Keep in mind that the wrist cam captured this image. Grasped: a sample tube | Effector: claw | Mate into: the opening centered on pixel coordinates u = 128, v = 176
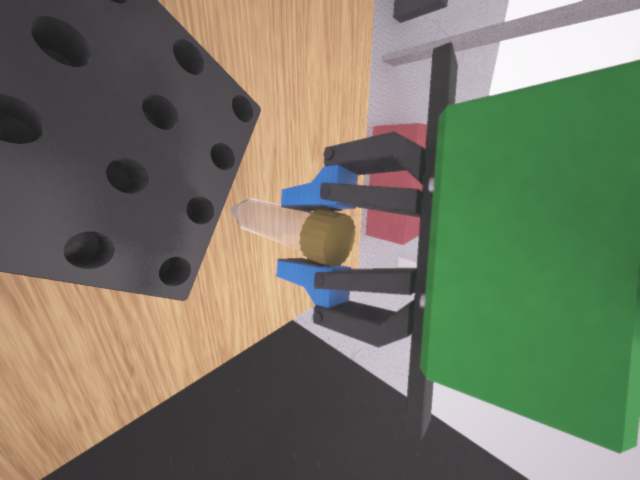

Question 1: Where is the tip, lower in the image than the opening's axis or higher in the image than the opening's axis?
lower

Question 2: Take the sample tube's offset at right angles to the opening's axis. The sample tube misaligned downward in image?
Yes

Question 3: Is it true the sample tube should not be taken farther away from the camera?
Yes

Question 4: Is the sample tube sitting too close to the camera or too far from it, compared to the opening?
Too far

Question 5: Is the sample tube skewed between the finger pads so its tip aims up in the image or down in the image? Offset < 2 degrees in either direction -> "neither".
up

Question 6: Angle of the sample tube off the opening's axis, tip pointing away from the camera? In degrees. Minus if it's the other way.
4

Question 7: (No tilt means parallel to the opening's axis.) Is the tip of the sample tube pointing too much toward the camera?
No

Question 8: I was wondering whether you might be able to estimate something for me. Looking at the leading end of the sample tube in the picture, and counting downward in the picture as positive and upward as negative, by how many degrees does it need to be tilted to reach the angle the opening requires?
+10°

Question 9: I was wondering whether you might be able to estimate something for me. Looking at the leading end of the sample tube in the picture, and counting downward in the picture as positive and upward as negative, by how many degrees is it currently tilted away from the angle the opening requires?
-10°

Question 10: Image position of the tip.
(234,209)

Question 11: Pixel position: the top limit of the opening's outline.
(123,157)

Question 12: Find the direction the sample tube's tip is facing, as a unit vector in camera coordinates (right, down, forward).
[-0.76, -0.24, 0.60]

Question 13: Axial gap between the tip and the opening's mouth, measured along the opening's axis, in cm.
4.42 cm

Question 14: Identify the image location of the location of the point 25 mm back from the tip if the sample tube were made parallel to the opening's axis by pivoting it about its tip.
(258,209)

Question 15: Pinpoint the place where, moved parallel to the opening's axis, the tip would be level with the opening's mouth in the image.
(200,210)
